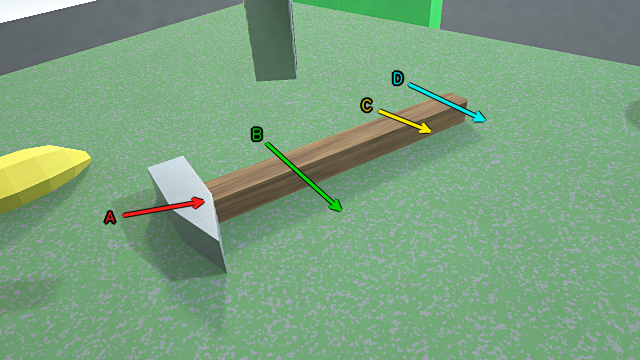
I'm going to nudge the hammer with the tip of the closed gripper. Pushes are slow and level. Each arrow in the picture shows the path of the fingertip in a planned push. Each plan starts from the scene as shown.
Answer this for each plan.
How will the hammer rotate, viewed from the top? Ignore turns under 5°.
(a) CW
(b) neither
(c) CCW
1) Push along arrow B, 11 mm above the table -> a
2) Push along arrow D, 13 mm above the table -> a
